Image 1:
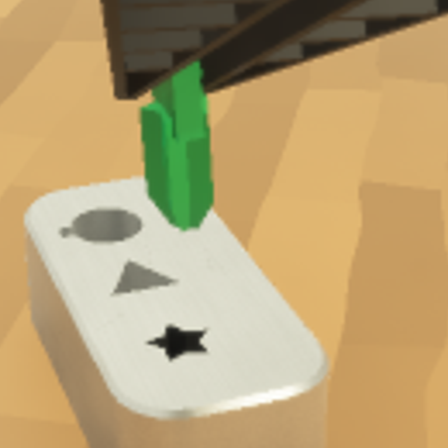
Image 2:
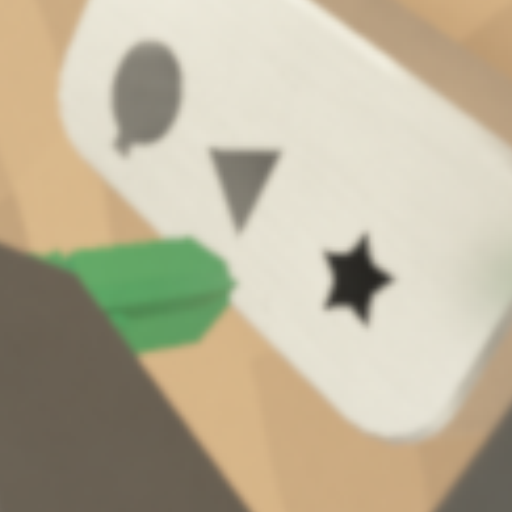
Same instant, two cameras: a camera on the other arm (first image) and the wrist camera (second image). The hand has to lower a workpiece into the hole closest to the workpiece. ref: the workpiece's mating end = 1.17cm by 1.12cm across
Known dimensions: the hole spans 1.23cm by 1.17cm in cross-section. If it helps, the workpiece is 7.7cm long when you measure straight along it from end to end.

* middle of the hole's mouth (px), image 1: [179, 341]
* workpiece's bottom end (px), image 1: [186, 224]
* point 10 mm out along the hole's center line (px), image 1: [179, 294]
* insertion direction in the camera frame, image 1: [0.02, 0.90, 0.44]
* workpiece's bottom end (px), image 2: [224, 283]
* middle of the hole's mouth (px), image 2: [354, 279]
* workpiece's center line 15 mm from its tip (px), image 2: [124, 298]
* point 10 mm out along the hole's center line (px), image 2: [299, 279]
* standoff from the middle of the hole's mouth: 25 mm
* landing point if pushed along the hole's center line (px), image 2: [367, 283]
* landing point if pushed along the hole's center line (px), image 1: [187, 346]

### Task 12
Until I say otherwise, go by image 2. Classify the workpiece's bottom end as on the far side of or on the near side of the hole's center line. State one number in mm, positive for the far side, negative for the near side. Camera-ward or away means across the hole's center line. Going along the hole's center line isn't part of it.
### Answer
-2

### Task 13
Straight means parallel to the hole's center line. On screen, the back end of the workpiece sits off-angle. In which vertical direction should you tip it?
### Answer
Up

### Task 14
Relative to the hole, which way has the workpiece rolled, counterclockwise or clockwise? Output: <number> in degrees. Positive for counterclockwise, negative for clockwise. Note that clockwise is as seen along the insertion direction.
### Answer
-1

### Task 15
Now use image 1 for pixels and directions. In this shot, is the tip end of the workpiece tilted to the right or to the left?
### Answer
It's tilted to the right.

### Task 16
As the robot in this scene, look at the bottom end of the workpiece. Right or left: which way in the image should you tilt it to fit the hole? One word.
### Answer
left
